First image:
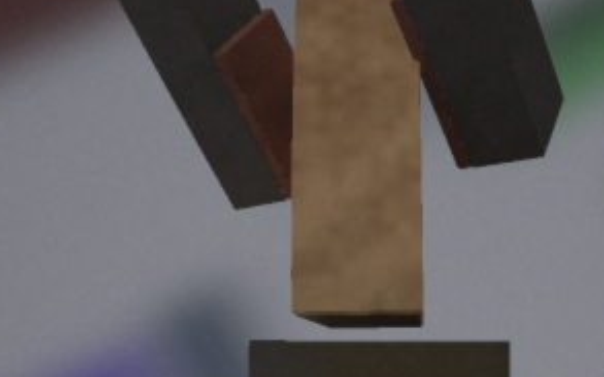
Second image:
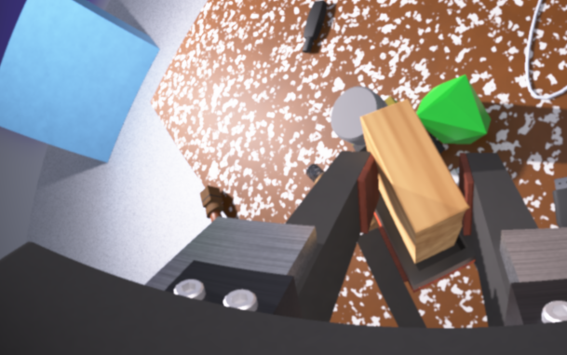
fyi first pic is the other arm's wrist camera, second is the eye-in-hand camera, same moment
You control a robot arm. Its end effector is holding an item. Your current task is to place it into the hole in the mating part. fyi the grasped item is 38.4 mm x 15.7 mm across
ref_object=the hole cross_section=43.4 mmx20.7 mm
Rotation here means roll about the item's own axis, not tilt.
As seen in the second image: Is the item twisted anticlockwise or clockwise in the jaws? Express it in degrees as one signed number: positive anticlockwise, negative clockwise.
27

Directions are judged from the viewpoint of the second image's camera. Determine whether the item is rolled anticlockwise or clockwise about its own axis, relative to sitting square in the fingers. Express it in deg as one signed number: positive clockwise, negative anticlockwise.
-27

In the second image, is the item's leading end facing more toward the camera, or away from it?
away
